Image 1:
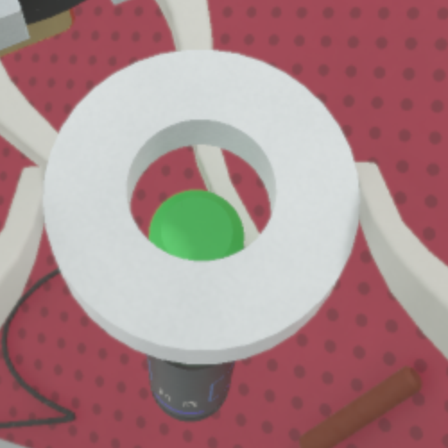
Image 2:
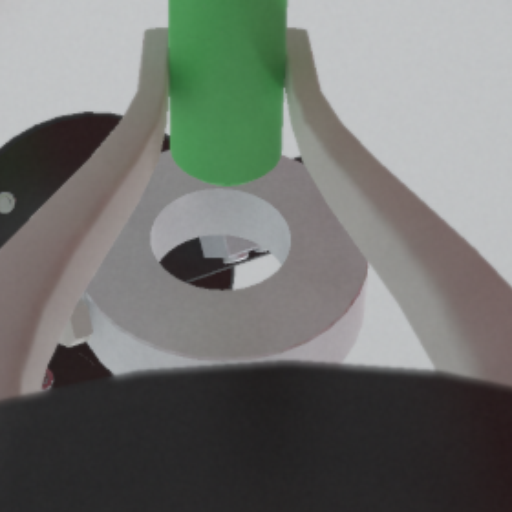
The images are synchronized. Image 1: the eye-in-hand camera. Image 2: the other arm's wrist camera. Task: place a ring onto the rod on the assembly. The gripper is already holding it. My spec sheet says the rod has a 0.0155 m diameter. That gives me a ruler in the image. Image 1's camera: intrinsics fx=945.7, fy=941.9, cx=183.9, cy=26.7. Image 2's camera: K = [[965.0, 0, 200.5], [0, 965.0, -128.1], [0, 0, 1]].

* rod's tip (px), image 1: (196, 231)
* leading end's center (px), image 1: (200, 210)
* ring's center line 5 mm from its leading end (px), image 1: (200, 198)
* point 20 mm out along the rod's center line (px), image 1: (199, 186)
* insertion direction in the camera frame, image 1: [0.00, 0.51, 0.86]
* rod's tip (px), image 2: (225, 158)
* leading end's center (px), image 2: (220, 236)
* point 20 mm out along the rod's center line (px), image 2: (224, 269)
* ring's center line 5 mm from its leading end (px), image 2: (220, 262)
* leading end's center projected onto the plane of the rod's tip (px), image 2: (221, 149)
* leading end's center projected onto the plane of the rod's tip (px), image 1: (198, 242)
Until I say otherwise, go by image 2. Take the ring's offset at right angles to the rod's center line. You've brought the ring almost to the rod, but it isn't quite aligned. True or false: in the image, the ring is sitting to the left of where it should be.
True
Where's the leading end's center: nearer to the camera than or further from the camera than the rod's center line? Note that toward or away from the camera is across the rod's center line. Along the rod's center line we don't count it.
further
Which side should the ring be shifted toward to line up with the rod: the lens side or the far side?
the lens side
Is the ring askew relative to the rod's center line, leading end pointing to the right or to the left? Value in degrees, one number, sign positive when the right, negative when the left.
0
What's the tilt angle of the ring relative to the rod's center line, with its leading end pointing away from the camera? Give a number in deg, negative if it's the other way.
0
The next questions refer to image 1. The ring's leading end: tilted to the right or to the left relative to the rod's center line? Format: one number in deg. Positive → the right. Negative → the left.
0
